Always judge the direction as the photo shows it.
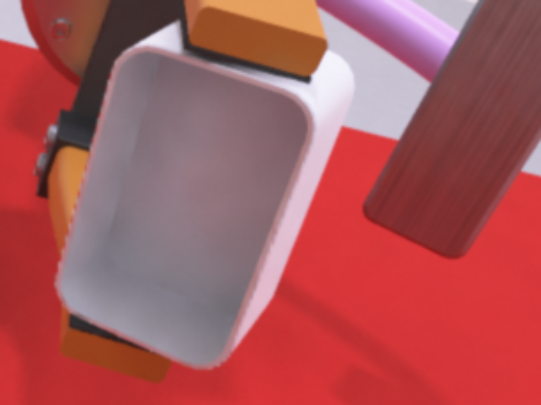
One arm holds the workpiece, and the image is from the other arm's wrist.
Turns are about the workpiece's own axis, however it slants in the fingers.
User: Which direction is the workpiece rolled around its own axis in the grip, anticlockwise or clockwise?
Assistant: Anticlockwise
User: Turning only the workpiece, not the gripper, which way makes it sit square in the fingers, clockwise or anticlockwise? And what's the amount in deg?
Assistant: Clockwise, 5 degrees
